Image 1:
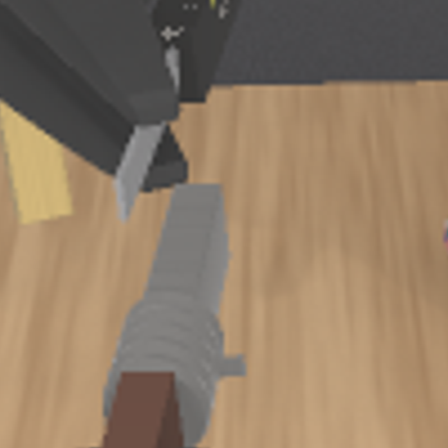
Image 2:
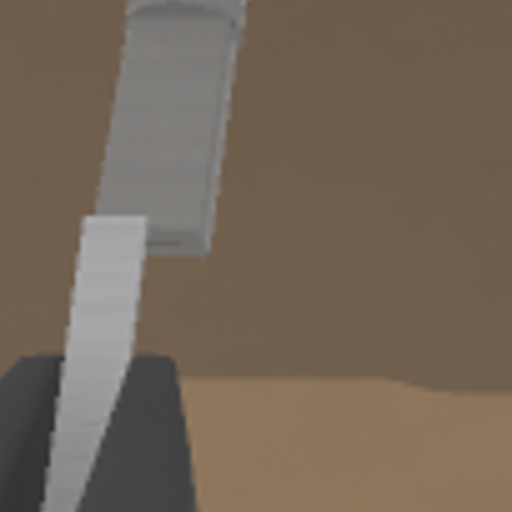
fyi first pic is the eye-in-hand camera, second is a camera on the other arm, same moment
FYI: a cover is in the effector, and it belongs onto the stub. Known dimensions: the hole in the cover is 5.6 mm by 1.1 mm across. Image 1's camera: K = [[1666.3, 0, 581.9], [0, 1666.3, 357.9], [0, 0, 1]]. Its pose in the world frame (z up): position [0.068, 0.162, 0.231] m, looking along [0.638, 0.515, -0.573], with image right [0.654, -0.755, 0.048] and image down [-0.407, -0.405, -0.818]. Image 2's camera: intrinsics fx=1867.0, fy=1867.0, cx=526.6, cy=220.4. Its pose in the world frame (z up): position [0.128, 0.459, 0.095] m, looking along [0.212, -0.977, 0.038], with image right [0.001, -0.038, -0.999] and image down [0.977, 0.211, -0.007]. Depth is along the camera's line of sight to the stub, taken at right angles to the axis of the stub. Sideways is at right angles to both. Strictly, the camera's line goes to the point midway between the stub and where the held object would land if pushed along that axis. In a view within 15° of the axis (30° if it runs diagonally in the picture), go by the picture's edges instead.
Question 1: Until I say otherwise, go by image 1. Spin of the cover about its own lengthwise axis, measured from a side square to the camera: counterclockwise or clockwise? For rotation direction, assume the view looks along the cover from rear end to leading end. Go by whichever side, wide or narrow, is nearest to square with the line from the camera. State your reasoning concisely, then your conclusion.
Across its leading end, its midline runs from [179, 221] to [226, 220]
Square to the camera, that would run from [179, 215] to [225, 226]
So it's rolled about 18° counterclockwise
Answer: Counterclockwise
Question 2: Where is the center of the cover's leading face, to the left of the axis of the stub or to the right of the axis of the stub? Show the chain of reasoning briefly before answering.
Leading end at [202, 220], stub at [120, 200]
Gap along the axis ≈ 3.0 mm
Pushed straight on, it lands at [206, 208]
Its miss has a component of 83.5 px right
Scale that way ≈ 9.15 px/mm
Offset = 83.5 / 9.15 = 9.1 mm
Answer: Right
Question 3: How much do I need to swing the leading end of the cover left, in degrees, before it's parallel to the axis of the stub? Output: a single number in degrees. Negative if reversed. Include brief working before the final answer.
Leading end at [202, 220]
30 mm back along its center line: [164, 376]
If it were straight, that would be at [155, 370]
The difference has a component of 10.6 px right
At about 10.58 px/mm, that's 10.6 / 10.58 = 1.0 mm
Its rear end leans asin(1.0 / 30) = 2° that way, so its leading end points left
Answer: -2
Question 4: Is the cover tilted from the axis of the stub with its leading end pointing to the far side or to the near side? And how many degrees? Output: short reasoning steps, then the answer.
If it were straight, the cover would be seen about 31° from end-on
It's seen about 31° from end-on
Its rear end leans 31 - 31 = 0°
Answer: 0°
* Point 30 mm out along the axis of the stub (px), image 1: [61, 346]
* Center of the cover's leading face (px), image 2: [151, 243]
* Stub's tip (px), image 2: [116, 217]
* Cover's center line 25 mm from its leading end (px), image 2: [184, 23]
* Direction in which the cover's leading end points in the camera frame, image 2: [-0.02, 0.85, -0.53]
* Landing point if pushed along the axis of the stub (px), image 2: [147, 272]
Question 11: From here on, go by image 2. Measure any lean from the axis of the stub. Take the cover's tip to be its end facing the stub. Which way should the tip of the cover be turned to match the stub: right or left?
Right
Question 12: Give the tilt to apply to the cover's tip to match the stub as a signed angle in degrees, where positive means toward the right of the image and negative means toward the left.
+2°
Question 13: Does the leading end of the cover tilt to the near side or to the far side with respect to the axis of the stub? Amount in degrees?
Near side, 1°
